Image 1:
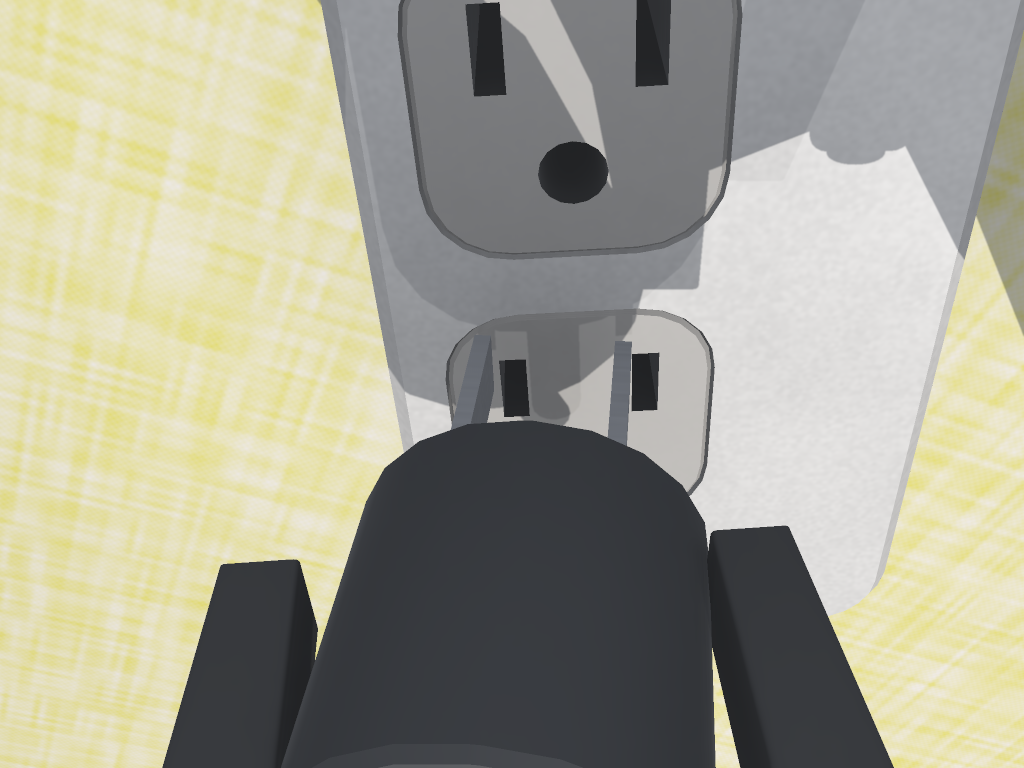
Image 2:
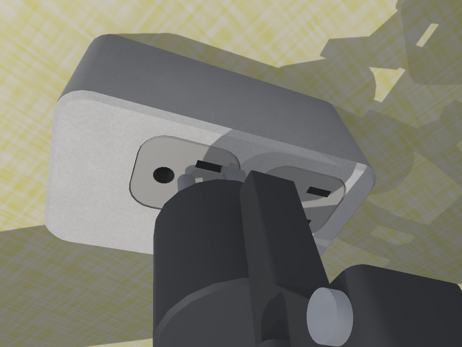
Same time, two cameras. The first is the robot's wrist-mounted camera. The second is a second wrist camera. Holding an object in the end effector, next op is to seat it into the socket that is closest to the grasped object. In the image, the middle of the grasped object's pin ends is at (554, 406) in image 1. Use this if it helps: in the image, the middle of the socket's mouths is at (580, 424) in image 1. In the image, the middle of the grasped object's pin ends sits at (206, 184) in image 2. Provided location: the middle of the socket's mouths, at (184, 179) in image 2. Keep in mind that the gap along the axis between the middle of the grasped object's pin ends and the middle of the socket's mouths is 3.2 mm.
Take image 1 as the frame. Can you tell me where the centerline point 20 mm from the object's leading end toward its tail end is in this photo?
(531, 565)
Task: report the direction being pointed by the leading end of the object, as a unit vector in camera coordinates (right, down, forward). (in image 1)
[0.12, -0.62, 0.77]
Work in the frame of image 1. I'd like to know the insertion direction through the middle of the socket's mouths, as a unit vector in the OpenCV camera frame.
[0.00, -0.65, 0.76]
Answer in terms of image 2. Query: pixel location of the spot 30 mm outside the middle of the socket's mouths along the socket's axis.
(183, 269)
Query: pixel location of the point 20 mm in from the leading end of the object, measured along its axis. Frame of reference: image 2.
(216, 234)
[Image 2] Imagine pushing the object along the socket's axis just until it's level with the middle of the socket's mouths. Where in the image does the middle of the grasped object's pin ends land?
(206, 177)
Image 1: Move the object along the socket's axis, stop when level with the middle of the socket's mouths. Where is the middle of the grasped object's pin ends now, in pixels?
(553, 384)
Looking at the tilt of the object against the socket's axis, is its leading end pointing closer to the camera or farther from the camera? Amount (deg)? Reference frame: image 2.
6° farther
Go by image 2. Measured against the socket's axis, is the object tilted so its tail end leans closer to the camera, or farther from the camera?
Closer
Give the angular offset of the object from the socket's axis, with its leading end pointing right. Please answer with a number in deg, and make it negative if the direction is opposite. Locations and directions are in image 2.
-4
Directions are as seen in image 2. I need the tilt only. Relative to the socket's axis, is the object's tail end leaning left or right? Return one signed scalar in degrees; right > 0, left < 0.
+4
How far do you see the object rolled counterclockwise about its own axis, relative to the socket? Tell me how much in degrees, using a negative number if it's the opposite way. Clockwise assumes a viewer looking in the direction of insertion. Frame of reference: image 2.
-1
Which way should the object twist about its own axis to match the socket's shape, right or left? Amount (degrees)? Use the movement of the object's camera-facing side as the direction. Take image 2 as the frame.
1° left
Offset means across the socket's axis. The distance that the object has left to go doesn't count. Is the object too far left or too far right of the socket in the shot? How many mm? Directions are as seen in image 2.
Right, 6 mm
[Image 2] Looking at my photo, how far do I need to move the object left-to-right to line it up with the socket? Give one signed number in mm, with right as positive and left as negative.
-6 mm
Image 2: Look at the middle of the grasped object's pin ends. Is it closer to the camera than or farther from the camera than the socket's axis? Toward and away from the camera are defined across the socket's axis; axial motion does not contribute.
Closer
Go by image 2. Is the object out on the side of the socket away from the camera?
No
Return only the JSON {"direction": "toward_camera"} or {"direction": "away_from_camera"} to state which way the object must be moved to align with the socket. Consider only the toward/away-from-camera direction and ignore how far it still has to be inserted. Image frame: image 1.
{"direction": "away_from_camera"}
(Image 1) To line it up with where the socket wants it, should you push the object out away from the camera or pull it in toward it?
Push out
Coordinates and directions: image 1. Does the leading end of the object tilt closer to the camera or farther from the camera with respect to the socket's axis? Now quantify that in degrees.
2° farther
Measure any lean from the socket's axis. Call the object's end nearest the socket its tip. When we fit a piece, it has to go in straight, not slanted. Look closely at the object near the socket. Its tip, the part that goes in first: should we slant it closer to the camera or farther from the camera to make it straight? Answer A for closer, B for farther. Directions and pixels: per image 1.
A
